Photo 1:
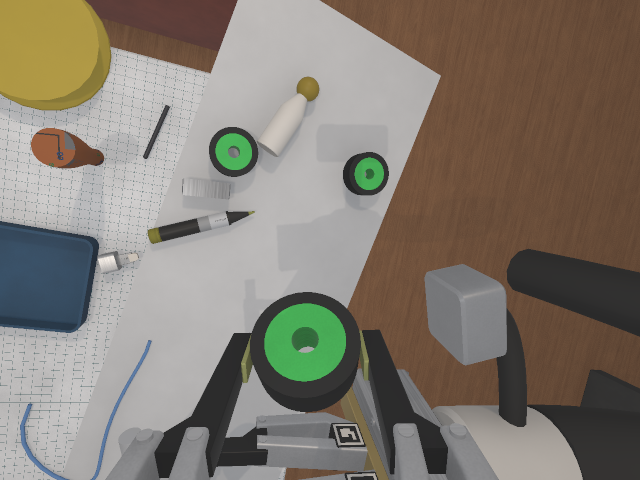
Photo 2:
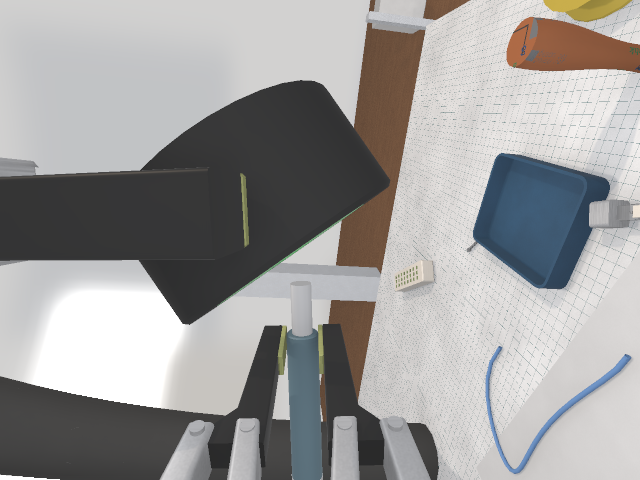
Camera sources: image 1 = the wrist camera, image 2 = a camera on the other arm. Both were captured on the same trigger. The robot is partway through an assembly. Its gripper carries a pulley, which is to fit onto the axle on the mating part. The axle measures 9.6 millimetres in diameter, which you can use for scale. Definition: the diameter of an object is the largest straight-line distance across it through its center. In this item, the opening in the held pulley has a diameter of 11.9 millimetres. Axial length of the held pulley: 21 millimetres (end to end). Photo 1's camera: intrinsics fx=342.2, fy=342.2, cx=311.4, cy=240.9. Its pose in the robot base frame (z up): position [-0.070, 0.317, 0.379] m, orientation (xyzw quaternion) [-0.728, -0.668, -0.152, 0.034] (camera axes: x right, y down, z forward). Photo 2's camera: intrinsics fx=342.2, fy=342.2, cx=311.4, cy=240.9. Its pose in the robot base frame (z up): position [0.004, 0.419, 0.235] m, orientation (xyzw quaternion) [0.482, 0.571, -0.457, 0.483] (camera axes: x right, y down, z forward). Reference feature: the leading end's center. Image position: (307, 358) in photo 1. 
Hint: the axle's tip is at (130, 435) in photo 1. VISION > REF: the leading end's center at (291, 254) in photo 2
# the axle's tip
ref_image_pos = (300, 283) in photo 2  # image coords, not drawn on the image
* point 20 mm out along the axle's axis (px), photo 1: (122, 399)
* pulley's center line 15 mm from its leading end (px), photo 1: (305, 345)
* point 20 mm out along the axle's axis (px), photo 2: (299, 239)
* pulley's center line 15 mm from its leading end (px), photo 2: (249, 193)
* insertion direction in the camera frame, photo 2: [0.03, 0.99, 0.12]
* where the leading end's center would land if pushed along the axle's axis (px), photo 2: (296, 379)
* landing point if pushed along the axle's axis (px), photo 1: (309, 405)
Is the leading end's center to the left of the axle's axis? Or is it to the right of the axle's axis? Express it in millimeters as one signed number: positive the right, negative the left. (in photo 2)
-2
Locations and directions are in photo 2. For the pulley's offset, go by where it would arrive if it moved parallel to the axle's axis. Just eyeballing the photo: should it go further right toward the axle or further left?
It should go further right.
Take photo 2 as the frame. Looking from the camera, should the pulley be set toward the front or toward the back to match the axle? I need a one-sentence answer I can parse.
It should be set toward the back.
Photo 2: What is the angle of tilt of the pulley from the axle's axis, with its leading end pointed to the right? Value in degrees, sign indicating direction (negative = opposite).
32.7
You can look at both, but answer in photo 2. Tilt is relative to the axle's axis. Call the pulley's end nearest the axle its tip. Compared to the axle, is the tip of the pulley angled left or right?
Right.
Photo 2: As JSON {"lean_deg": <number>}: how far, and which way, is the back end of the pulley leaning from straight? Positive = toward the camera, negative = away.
{"lean_deg": -9.1}
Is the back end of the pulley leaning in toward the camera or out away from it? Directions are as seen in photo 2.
away
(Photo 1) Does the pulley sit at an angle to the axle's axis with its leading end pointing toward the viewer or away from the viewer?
away
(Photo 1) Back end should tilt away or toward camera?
away
